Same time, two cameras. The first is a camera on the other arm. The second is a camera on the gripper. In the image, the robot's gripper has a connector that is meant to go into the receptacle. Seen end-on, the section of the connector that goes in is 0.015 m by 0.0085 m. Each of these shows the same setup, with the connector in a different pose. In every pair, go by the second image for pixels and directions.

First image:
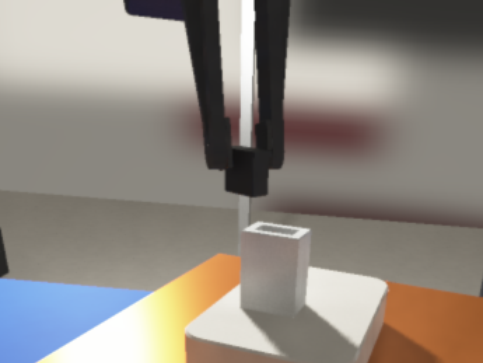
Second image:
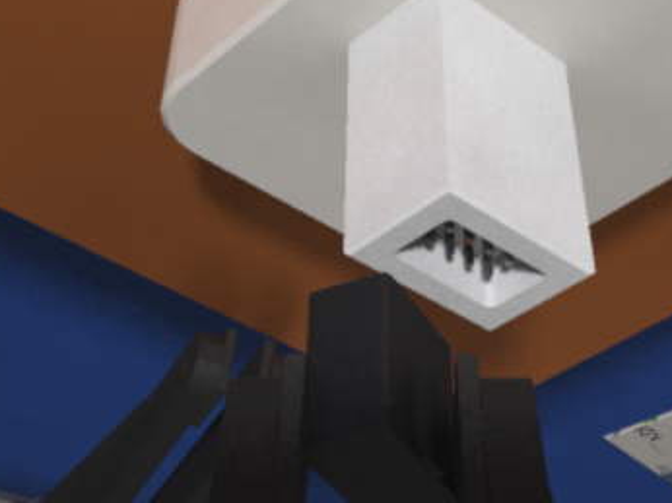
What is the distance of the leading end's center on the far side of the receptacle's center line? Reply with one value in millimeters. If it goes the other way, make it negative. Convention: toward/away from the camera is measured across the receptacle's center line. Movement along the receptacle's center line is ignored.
-9.0

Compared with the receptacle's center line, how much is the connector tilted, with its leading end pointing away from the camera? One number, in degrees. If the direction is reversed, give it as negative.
0

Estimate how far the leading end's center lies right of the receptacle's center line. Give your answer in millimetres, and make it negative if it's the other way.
-9.2

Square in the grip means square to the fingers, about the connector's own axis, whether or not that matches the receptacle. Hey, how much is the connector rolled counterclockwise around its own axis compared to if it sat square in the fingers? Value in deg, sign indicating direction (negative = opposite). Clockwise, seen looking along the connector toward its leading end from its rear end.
26

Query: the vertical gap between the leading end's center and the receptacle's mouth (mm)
11.9 mm

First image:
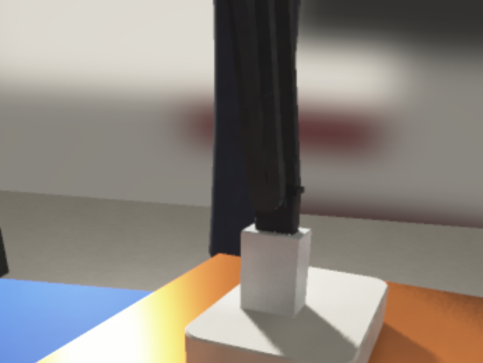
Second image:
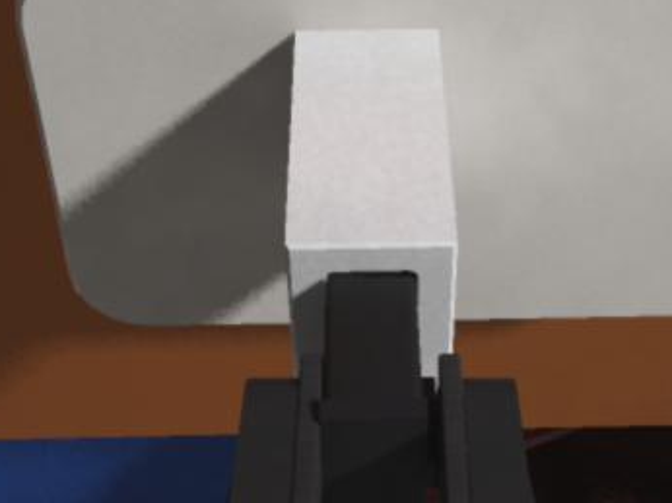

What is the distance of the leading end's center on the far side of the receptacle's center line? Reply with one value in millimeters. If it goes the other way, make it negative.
0.0

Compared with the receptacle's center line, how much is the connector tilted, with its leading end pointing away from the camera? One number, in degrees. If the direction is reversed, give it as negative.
0

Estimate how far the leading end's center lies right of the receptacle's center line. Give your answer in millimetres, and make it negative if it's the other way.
-0.1

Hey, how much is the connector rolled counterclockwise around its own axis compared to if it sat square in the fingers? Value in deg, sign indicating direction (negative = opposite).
0

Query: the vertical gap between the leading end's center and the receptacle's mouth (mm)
0.4 mm

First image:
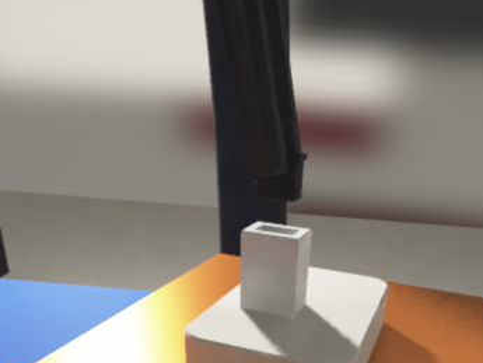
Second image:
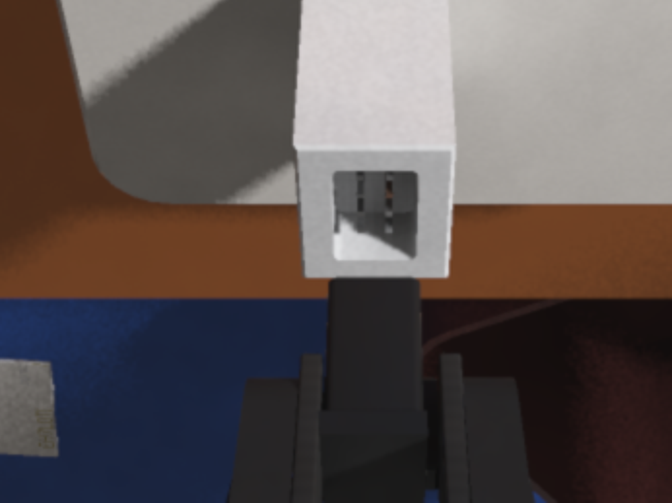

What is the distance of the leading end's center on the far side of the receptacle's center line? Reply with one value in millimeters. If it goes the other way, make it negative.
0.0

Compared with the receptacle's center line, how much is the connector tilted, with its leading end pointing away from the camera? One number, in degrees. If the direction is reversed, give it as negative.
0

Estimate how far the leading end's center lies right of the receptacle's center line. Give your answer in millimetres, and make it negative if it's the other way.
0.0

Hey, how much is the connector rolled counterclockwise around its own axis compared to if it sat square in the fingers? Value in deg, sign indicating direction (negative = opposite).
0

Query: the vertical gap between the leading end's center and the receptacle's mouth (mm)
11.9 mm

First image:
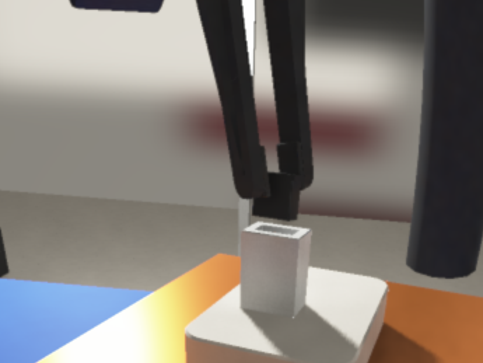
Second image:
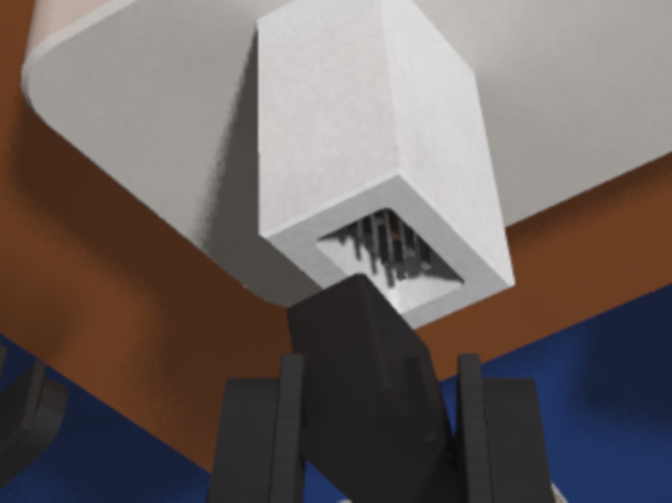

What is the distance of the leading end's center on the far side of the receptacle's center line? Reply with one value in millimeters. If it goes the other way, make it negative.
2.4

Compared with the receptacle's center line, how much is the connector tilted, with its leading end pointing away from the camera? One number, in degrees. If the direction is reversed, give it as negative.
4

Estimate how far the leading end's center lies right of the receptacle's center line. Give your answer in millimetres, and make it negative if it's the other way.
-3.7

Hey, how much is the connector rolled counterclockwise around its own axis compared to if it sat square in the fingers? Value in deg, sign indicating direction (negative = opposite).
27

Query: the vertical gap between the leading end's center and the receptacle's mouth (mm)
5.4 mm

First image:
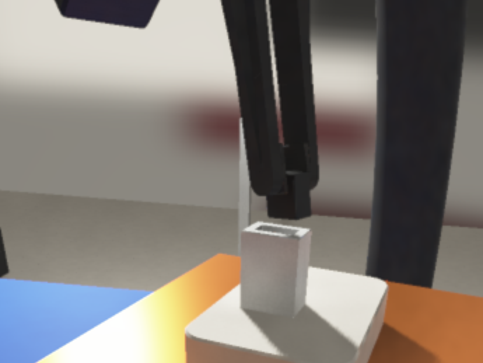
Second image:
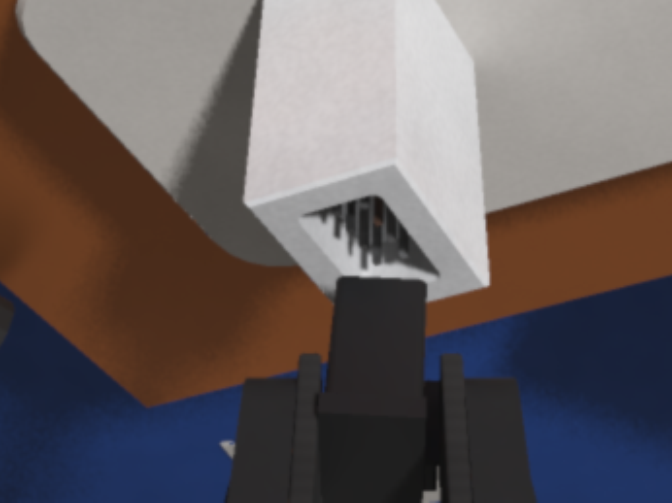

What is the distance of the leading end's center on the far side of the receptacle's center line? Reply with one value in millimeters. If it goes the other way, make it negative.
4.9

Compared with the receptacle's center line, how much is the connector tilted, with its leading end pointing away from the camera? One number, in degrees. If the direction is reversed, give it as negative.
8

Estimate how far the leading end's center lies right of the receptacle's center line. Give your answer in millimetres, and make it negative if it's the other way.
1.1

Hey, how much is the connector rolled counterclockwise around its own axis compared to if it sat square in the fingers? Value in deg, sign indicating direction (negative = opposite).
0

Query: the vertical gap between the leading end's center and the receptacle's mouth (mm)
5.7 mm

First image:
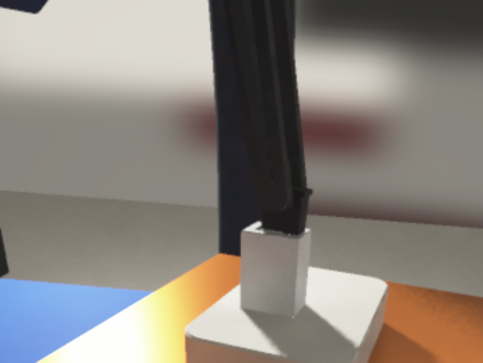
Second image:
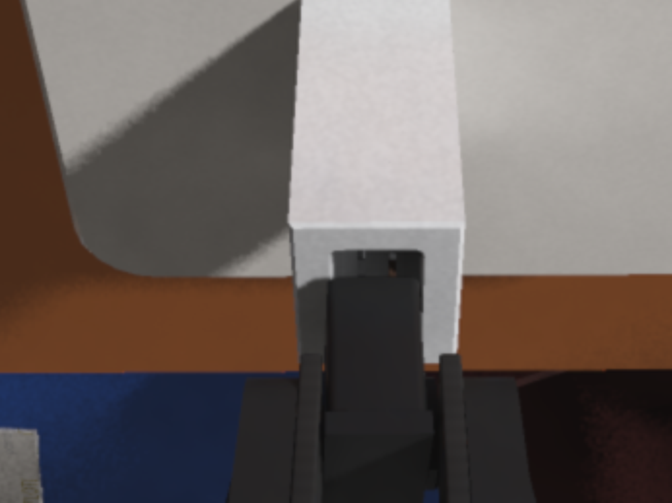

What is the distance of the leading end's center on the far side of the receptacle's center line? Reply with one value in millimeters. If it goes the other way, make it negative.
2.5

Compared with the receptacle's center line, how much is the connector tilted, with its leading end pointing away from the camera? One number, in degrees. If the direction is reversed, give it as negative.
-2

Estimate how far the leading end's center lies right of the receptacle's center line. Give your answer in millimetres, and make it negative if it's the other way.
-0.7

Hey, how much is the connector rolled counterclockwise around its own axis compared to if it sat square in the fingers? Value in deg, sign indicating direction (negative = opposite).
-3

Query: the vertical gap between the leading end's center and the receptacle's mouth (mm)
0.5 mm
